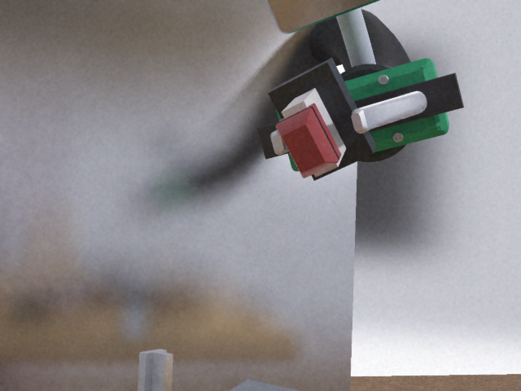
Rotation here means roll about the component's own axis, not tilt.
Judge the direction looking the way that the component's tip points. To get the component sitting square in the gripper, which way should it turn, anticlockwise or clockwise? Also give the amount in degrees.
Anticlockwise, 11°
